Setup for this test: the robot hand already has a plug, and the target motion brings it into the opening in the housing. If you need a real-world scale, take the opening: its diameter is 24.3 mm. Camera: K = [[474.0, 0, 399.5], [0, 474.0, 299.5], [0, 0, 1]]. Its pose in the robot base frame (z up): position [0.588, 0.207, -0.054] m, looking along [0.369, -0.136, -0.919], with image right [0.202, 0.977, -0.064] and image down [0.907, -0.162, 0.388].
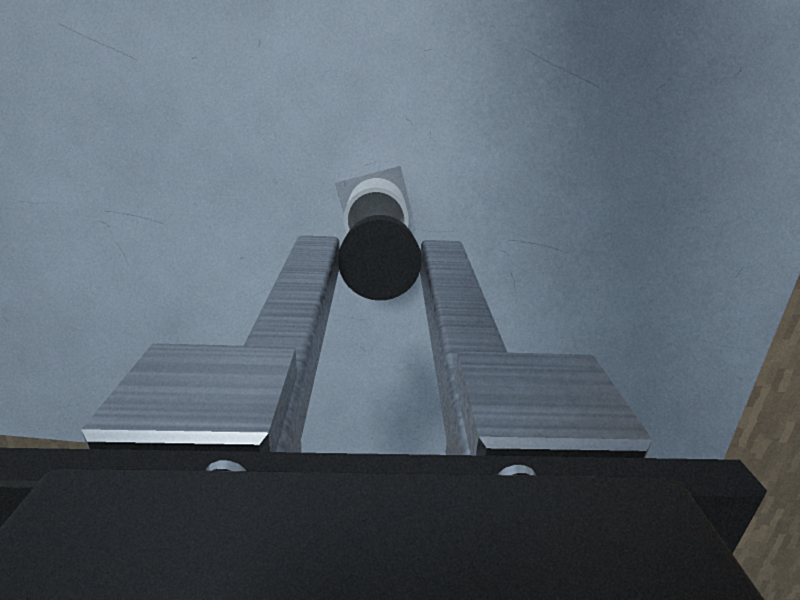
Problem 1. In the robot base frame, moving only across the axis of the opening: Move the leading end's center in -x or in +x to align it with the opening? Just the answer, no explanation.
+x
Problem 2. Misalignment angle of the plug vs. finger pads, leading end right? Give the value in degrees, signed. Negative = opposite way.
-0.3
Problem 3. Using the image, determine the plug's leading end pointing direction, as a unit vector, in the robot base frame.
[0.00, -0.10, -0.99]
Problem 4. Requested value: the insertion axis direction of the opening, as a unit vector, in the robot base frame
[0.00, -0.10, -0.99]
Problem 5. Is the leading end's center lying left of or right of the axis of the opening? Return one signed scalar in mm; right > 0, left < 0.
1.9
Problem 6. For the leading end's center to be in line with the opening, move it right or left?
left
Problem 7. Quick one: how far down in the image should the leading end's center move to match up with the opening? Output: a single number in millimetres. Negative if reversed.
1.4
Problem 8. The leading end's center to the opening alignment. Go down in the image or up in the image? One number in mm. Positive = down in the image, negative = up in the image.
1.4
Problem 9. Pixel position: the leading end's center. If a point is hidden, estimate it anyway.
x=380, y=242
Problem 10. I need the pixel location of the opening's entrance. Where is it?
x=376, y=220
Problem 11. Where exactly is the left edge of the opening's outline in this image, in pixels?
x=347, y=220
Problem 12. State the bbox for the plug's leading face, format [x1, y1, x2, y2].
[354, 216, 405, 267]
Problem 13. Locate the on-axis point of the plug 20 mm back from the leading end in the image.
x=379, y=259
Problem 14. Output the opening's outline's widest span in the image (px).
57 px
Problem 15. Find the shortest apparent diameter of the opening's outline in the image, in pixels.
56 px
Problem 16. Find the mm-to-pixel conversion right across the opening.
2.3
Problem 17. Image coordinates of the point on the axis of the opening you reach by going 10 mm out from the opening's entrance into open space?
x=375, y=225
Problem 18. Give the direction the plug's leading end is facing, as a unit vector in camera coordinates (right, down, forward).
[-0.04, -0.37, 0.93]
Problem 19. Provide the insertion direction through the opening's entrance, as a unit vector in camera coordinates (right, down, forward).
[-0.04, -0.37, 0.93]
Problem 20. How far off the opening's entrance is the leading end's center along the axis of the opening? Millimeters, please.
Hard to tell from nearly end-on: roughly 27 to 49 mm. A look from the side would settle it.
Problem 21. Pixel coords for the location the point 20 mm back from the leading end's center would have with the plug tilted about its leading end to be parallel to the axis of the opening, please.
x=379, y=259
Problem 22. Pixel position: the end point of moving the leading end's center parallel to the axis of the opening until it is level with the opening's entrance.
x=380, y=217
